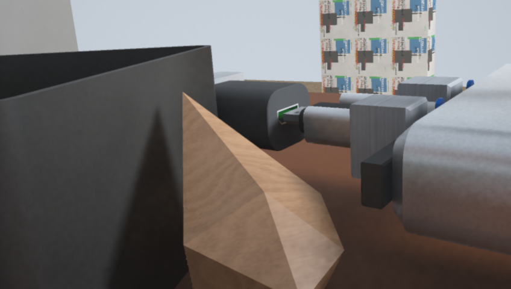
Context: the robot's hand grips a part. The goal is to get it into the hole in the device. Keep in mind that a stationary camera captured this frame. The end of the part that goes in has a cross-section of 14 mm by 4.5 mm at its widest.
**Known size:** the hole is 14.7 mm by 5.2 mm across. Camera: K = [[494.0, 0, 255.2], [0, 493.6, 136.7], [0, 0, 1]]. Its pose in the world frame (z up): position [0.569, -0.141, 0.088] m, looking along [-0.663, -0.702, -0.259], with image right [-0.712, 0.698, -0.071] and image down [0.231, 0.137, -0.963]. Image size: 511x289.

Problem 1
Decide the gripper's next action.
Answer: It's lined up and straight, so push it straight in.
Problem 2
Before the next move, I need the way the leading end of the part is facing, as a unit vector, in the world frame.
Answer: [0.15, -0.99, 0.00]
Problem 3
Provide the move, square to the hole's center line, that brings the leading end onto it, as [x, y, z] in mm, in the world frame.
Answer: [0.0, 0.0, 0.2]
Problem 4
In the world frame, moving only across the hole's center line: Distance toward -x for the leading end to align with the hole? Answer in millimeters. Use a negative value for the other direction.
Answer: 0.0
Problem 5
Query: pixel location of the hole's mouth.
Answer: [288, 114]
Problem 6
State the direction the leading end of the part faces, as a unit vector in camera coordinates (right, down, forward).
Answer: [-0.80, -0.10, 0.60]
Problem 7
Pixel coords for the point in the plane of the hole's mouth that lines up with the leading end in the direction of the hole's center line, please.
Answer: [288, 114]
